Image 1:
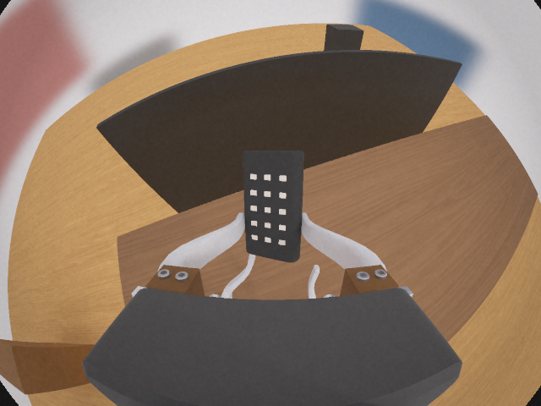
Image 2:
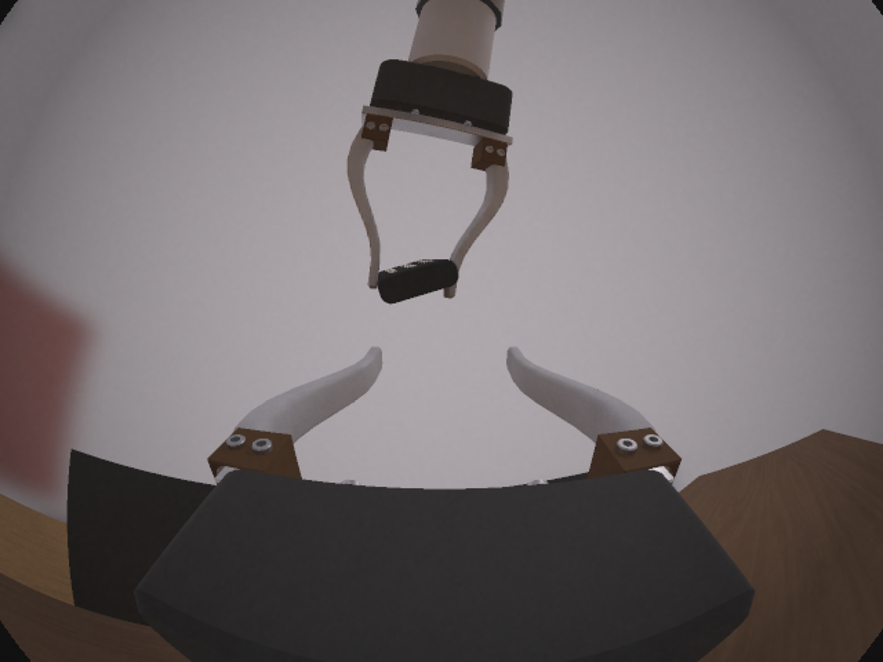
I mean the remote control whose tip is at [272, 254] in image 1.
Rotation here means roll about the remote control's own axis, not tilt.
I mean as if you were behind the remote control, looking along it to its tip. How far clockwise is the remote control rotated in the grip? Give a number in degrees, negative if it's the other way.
24
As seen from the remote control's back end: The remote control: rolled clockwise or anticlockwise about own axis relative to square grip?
Clockwise
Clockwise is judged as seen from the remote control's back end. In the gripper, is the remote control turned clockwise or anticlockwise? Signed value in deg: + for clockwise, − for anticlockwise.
24
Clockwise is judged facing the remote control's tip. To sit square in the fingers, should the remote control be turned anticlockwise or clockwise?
Clockwise
